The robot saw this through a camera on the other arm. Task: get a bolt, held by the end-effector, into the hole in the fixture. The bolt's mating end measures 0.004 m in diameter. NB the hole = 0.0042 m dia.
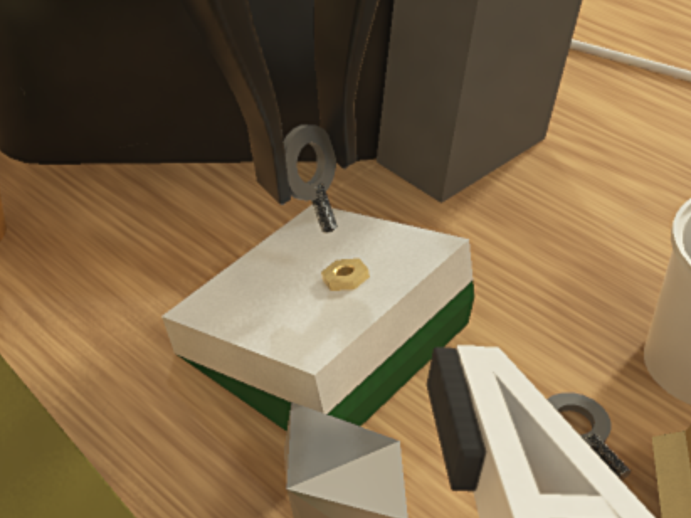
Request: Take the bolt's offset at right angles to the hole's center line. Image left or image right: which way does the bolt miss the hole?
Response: Image left
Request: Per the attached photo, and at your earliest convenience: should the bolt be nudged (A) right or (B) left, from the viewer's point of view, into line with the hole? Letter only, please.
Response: A
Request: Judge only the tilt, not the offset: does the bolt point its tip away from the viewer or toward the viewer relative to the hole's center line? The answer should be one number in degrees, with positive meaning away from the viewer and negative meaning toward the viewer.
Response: -3
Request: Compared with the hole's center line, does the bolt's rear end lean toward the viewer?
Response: No
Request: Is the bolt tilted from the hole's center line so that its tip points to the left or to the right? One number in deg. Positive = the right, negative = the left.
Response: 7
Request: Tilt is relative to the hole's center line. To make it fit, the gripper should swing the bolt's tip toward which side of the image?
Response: Left
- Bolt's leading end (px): (329, 229)
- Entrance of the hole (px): (344, 270)
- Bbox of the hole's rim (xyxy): [335, 265, 353, 275]
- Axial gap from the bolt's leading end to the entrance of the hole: 10.1 mm
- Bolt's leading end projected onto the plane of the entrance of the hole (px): (337, 266)
